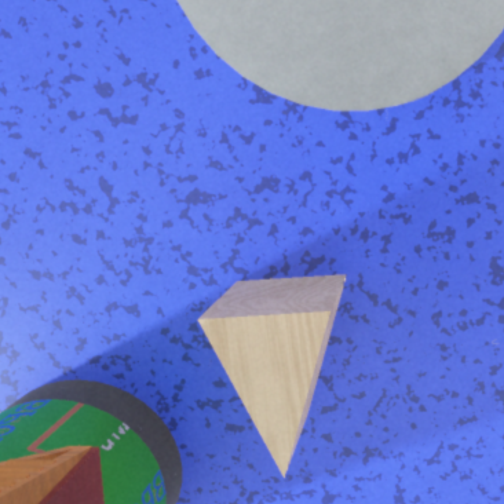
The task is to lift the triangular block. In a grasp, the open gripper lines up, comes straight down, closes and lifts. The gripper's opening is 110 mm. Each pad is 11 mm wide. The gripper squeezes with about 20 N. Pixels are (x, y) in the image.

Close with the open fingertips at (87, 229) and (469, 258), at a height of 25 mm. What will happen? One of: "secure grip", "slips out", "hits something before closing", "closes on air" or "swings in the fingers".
closes on air
